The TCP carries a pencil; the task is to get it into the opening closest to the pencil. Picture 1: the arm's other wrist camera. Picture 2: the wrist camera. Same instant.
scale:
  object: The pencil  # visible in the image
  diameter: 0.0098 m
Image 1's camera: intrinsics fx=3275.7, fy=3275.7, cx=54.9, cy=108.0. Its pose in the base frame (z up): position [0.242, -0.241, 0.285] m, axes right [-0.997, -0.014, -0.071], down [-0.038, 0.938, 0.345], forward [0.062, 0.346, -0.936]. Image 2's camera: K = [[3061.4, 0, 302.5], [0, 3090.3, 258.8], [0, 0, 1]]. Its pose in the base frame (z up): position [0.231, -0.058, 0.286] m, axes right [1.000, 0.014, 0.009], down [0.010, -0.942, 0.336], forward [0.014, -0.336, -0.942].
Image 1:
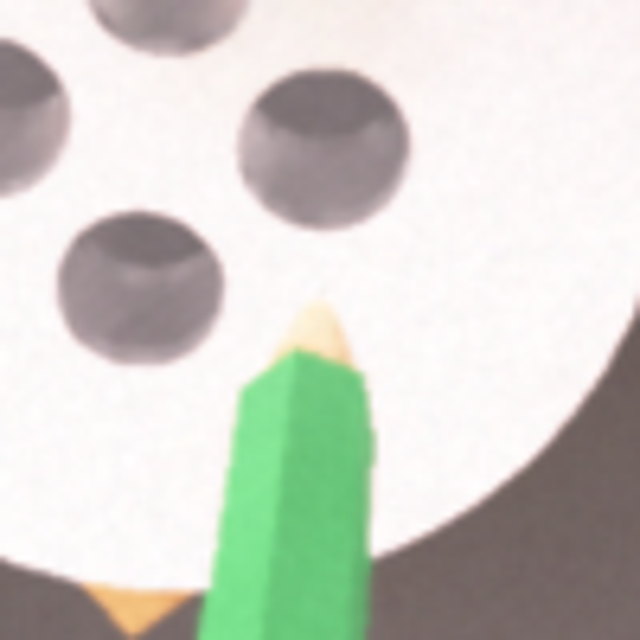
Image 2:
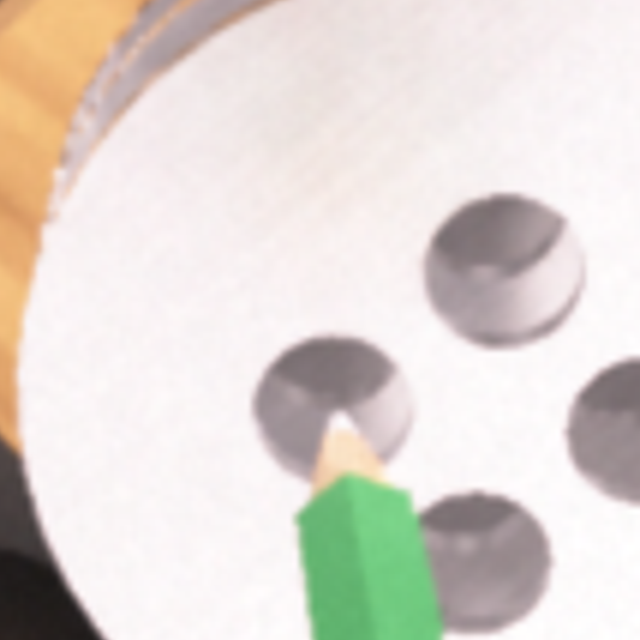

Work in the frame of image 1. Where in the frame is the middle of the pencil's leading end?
(321, 286)
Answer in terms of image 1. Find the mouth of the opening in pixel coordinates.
(324, 150)
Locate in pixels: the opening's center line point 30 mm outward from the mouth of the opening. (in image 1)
(326, 311)
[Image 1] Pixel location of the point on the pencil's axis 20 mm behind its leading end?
(308, 406)
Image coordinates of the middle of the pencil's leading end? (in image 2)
(338, 419)
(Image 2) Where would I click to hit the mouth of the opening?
(333, 410)
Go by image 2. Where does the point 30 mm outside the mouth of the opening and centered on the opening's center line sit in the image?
(340, 570)
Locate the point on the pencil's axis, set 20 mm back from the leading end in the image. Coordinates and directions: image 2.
(357, 528)
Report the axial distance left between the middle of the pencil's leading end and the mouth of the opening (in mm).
14.0
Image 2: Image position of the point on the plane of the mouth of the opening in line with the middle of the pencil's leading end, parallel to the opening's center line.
(335, 352)
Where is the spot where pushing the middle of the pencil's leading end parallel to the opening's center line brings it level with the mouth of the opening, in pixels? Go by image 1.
(320, 212)
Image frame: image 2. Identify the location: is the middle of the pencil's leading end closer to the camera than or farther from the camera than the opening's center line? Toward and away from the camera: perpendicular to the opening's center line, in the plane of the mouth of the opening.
closer
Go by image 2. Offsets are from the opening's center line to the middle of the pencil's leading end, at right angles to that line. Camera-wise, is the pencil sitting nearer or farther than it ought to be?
nearer
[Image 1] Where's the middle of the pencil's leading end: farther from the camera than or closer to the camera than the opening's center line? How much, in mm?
5.1 mm farther
